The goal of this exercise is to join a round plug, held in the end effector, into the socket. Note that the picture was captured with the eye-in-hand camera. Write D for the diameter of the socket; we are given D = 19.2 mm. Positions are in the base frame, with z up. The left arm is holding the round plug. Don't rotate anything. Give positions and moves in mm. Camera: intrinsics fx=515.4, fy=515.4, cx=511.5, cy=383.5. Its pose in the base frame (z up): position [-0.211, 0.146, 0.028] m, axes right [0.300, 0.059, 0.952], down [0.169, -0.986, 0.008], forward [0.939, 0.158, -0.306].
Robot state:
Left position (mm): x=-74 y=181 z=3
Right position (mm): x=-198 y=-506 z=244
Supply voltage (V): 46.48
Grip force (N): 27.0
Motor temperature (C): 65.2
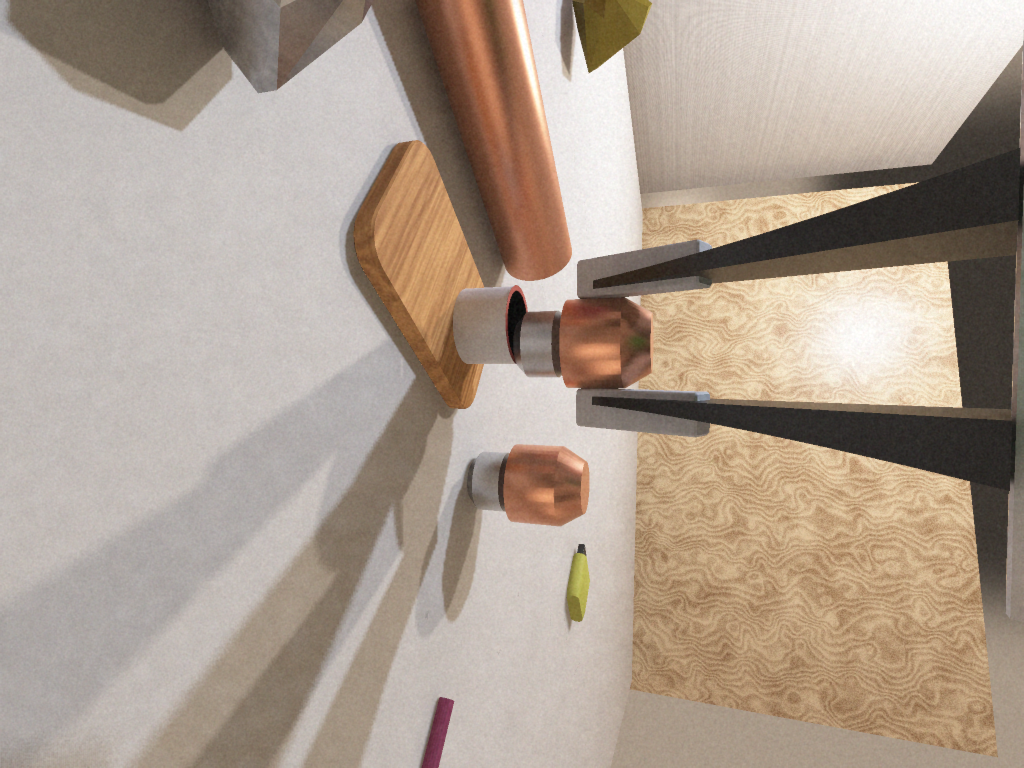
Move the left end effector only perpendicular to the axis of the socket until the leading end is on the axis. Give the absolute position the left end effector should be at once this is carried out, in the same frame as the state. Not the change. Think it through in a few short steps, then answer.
Now at x=-74 y=181 z=3
Move by x=-3 y=5 z=0
x: -74 - 3 = -77
y: 181 + 5 = 186
z: 3 + 0 = 3
Answer: x=-77 y=186 z=3
